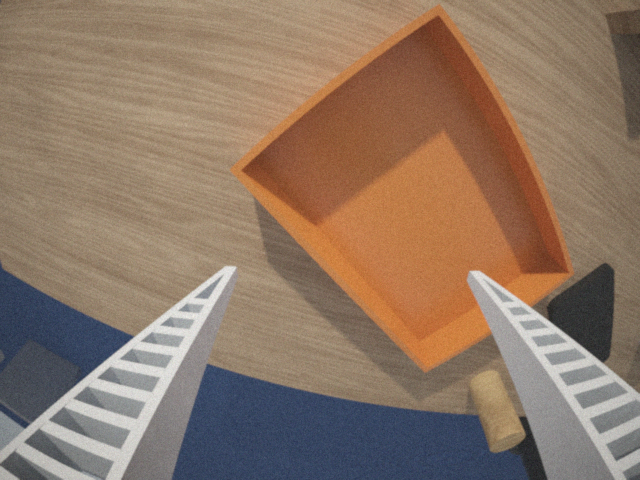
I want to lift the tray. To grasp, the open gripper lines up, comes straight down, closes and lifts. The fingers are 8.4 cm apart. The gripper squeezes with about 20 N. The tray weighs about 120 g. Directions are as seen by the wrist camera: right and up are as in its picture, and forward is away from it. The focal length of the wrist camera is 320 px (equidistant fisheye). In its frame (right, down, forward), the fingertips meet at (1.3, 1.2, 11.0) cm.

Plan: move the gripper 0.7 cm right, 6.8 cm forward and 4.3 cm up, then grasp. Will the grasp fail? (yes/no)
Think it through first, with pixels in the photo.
Open fingertips: (280, 184) and (425, 188)
Their height above the table: -0.1 cm
Way in: a finger hits the tray at (270, 202).
Answer: yes
